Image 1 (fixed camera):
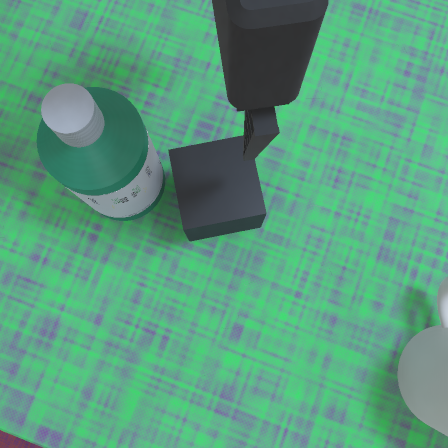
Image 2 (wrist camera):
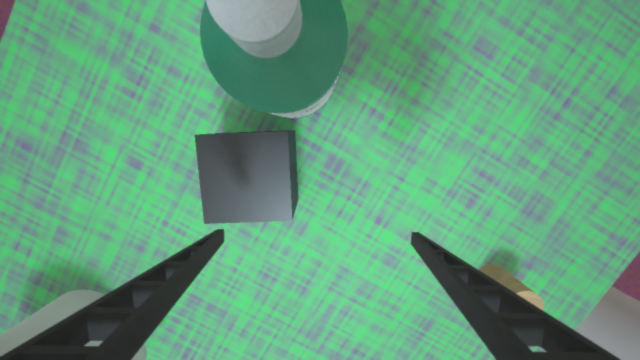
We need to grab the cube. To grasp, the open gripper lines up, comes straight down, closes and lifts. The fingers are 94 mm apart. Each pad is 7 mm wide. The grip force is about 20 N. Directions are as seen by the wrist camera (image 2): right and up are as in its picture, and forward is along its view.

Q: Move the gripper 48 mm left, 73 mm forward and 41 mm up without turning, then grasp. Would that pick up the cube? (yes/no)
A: yes
